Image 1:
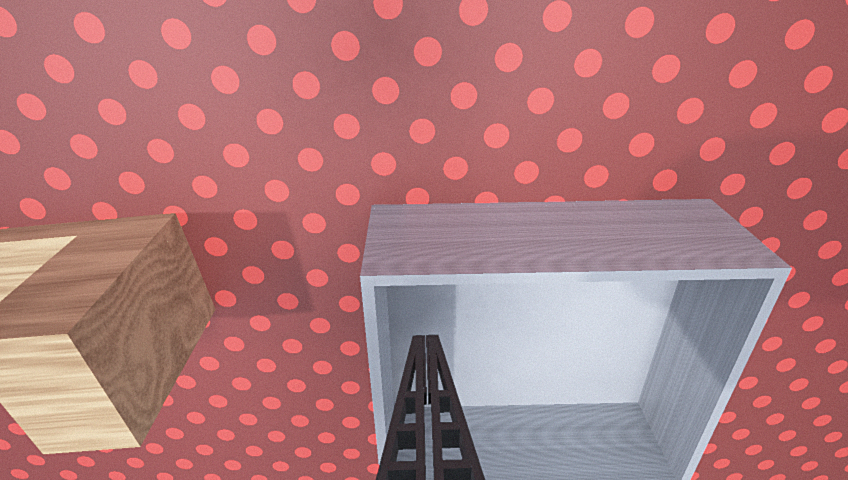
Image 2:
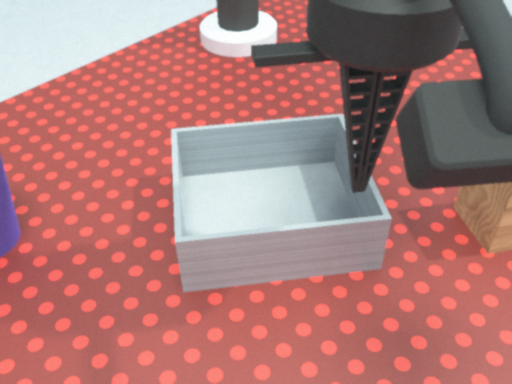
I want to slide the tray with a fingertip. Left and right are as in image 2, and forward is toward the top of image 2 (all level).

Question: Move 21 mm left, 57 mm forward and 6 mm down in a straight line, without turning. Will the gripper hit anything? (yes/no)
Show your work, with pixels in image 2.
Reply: Path of the gripper's tip: (357, 189) to (316, 143)
Height above the table: 64 mm to 59 mm
Nothing is in the way.
Answer: no
